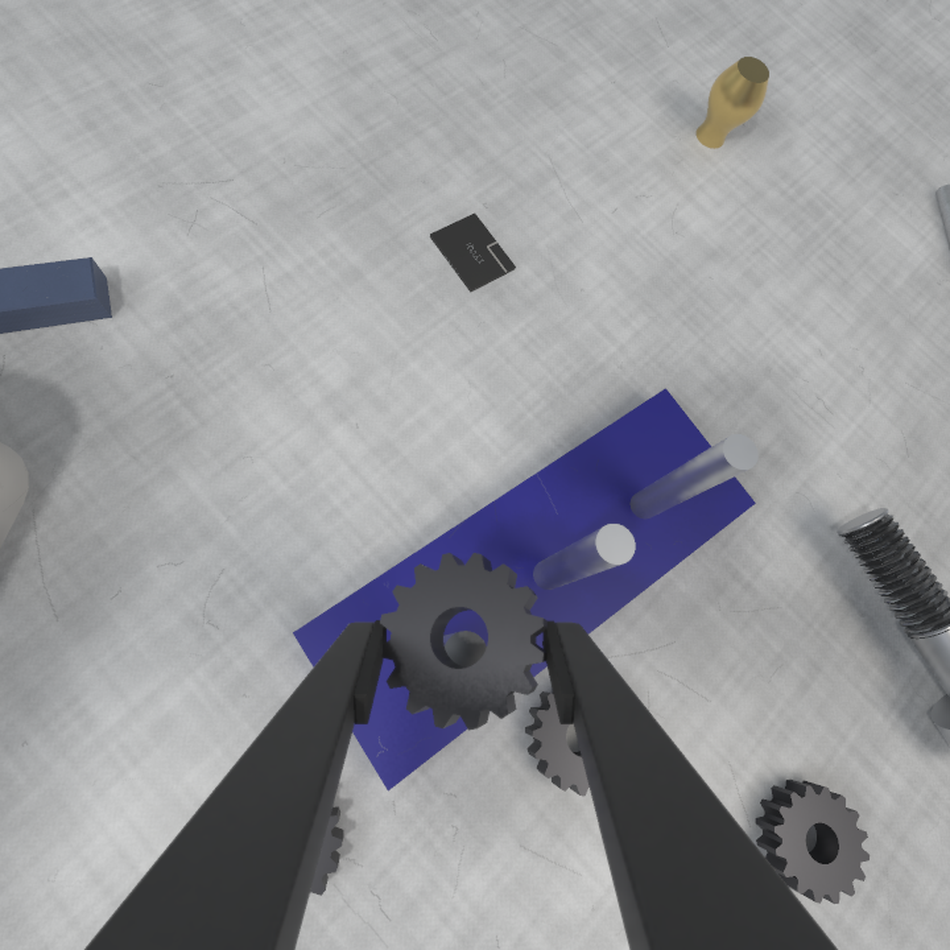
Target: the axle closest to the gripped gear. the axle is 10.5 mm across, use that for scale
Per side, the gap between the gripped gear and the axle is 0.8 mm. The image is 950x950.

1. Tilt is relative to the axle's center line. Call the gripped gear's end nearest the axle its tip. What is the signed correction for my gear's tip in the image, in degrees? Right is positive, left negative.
-21°
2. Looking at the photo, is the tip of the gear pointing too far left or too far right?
It's pointing too far right.
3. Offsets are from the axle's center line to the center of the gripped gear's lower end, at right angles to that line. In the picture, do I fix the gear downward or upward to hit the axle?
Fix it downward in the picture.
